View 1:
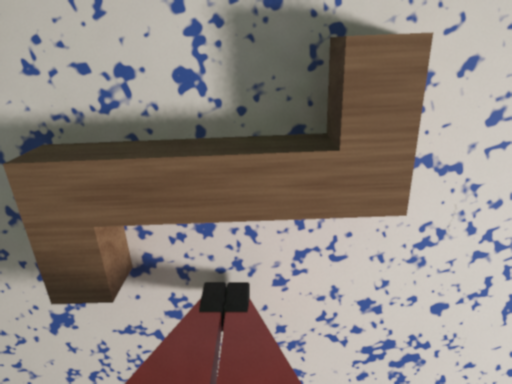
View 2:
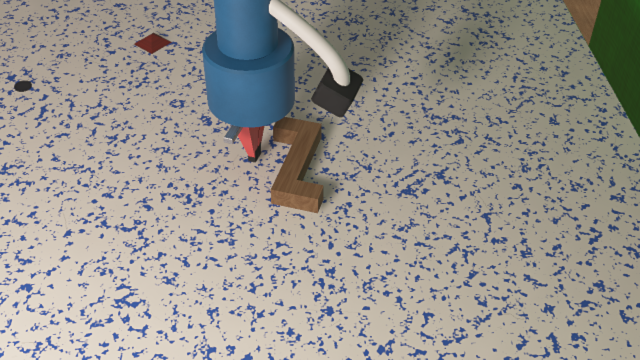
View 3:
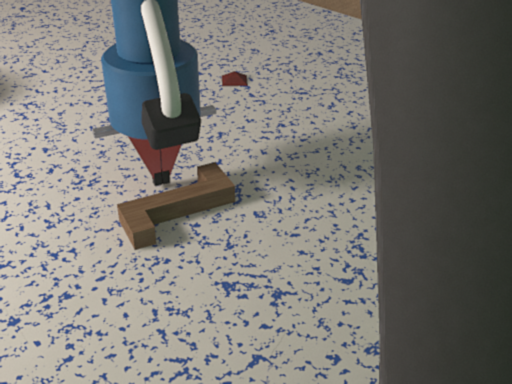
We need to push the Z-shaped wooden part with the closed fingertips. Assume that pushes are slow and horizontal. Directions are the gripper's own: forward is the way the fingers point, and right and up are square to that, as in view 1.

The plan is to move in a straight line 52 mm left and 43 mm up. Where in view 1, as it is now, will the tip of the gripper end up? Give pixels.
[46, 172]

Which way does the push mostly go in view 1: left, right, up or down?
left

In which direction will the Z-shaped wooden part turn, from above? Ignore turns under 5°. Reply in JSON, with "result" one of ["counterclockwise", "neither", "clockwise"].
{"result": "clockwise"}

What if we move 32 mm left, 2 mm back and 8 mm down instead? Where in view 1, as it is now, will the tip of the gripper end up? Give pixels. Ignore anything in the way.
[136, 313]
